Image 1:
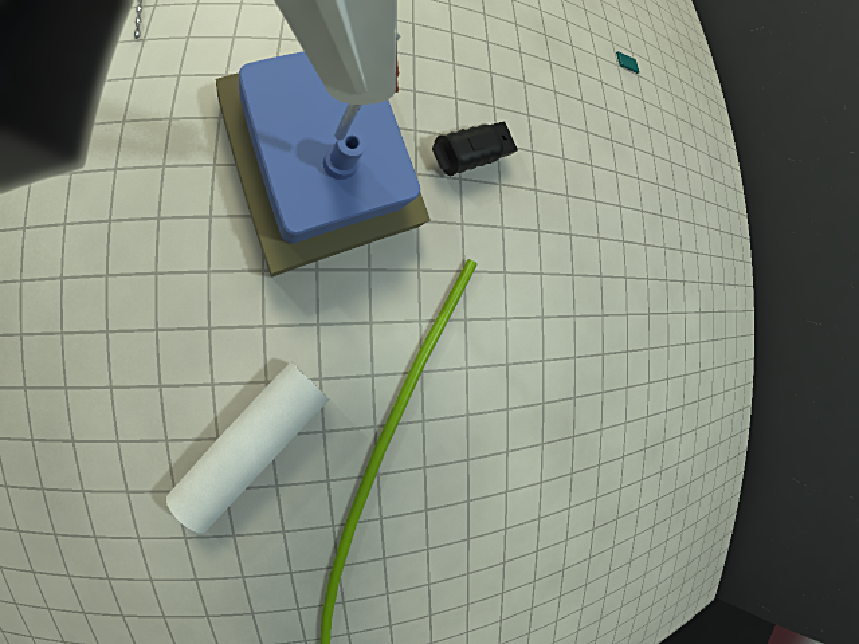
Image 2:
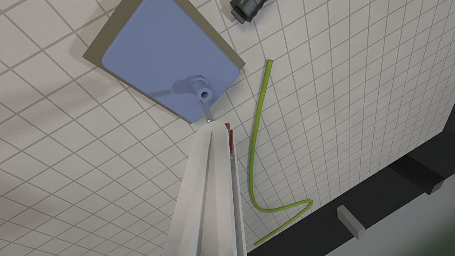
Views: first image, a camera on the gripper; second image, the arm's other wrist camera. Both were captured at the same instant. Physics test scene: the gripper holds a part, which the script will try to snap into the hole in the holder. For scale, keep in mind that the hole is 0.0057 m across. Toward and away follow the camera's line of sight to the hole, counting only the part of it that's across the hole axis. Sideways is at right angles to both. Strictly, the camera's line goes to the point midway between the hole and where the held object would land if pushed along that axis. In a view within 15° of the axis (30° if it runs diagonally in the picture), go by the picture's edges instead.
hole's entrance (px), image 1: (352, 142)
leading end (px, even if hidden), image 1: (339, 135)
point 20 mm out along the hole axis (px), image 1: (364, 121)
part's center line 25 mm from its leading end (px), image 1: (354, 106)
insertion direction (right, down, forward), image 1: [-0.38, 0.00, 0.92]
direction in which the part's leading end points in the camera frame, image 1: [-0.38, 0.00, 0.92]
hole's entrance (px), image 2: (204, 95)
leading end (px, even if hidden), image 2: (199, 102)
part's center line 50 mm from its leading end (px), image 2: (220, 140)
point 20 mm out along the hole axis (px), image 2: (212, 107)
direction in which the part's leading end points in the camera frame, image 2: [-0.35, -0.53, 0.77]
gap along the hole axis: 5 mm
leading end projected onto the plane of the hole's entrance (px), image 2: (197, 99)
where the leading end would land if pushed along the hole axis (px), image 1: (337, 140)
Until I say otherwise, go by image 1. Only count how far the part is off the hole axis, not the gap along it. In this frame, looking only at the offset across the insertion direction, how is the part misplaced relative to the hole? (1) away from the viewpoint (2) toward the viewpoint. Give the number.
2
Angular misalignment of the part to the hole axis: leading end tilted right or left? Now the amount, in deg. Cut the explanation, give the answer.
0.0 degrees
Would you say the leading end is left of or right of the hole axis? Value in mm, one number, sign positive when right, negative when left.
-6
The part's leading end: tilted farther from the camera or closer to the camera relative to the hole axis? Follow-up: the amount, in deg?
0.0 degrees
